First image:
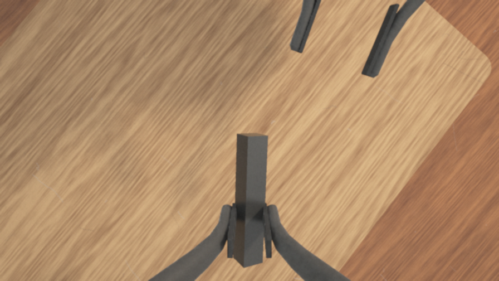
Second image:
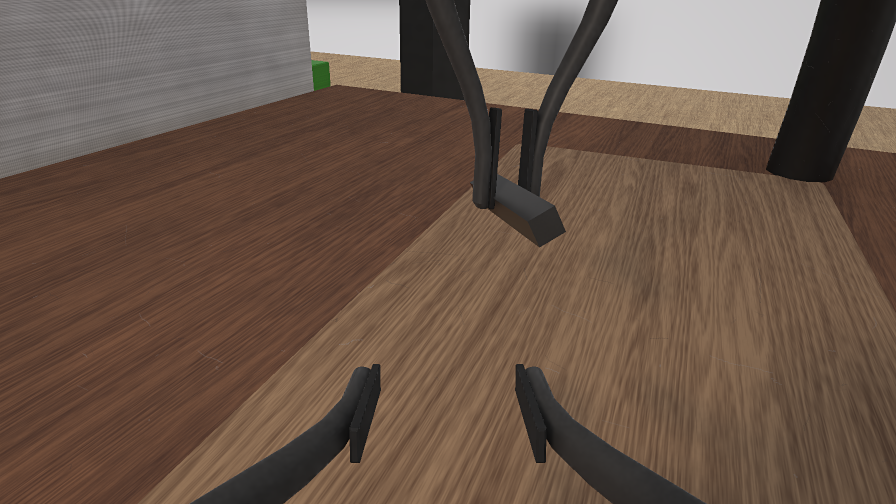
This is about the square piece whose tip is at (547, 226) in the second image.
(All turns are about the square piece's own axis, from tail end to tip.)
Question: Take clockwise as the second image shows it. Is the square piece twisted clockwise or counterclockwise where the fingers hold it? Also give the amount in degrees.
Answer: 30° counterclockwise

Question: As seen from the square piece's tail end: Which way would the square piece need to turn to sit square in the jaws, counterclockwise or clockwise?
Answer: Counterclockwise

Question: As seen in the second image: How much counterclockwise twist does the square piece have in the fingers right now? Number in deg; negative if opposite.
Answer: 30
